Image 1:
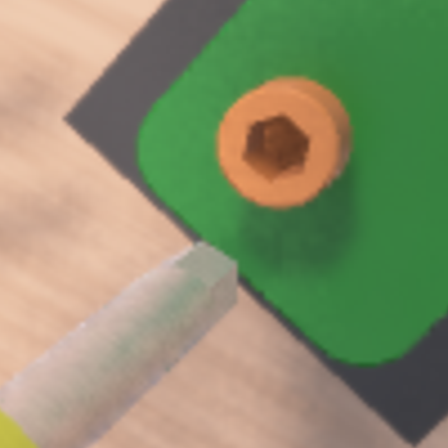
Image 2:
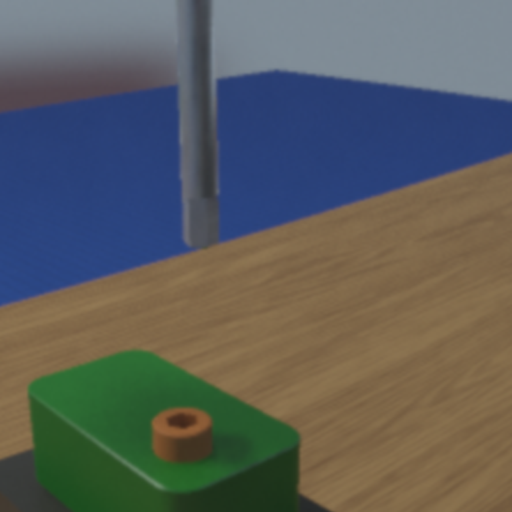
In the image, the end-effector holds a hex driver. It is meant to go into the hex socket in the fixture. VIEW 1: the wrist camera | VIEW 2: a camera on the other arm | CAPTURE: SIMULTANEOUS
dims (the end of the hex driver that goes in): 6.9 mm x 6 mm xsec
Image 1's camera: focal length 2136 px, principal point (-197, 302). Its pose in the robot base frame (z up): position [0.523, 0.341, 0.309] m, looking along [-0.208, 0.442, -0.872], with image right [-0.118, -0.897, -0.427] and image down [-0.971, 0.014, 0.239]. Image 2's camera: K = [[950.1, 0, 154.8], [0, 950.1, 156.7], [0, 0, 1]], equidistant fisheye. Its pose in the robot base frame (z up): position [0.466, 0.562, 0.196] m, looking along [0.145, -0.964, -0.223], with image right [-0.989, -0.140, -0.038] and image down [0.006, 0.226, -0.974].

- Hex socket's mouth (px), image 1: (276, 148)
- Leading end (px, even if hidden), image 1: (203, 279)
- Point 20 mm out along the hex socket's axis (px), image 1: (224, 187)
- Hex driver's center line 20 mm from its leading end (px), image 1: (134, 340)
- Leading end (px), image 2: (201, 244)
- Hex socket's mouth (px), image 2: (182, 420)
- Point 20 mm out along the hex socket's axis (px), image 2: (179, 331)
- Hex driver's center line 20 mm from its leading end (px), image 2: (198, 142)
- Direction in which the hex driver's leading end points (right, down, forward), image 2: [0.04, 0.97, 0.22]
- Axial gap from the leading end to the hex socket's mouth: 37.5 mm
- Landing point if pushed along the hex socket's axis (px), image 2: (205, 415)
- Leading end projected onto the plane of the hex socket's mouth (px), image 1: (303, 192)

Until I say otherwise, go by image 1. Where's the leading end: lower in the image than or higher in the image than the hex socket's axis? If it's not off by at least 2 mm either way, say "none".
Lower

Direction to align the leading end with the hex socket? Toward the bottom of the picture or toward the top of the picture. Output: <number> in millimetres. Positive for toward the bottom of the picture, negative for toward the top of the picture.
-4.2

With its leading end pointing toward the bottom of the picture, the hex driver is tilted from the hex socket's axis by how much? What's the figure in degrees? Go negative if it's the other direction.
0.0

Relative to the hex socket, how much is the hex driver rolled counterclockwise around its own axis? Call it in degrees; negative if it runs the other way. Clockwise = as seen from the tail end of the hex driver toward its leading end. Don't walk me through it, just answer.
+11.4

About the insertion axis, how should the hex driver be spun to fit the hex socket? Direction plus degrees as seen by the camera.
CW 11.4°

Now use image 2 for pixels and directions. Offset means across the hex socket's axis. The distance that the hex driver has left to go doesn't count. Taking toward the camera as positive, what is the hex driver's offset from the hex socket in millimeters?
-1.8 mm
